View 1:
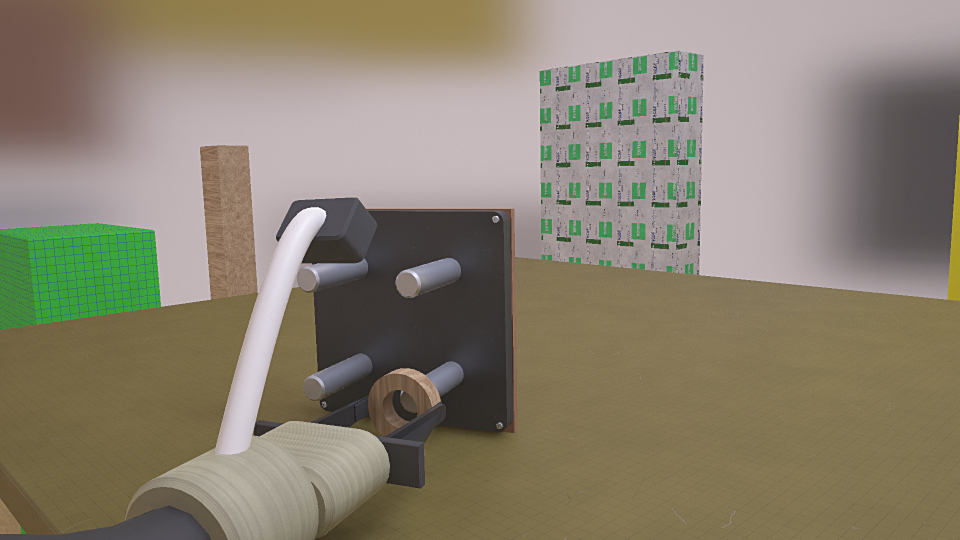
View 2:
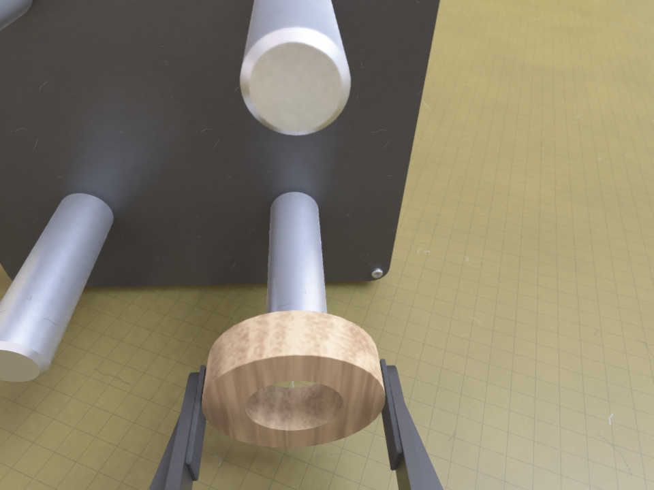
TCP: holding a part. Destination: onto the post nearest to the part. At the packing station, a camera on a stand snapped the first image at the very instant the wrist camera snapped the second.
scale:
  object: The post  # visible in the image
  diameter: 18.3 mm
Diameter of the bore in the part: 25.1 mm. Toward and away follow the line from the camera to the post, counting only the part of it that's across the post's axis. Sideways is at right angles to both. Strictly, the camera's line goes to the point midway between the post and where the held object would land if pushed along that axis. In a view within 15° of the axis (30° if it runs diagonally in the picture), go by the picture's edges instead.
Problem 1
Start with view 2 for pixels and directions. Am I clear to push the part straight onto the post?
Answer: Yes. It's lined up and straight, so slide it straight on.
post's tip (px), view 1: (411, 400)
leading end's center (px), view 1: (409, 403)
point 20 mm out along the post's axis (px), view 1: (396, 409)
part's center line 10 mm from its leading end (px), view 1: (401, 407)
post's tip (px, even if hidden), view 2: (297, 356)
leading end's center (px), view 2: (294, 363)
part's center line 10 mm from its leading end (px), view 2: (294, 396)
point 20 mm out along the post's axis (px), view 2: (299, 426)
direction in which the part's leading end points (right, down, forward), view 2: [-0.07, -0.67, 0.74]
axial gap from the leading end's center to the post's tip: 1 mm
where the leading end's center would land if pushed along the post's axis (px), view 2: (294, 360)
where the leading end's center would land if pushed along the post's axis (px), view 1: (409, 402)
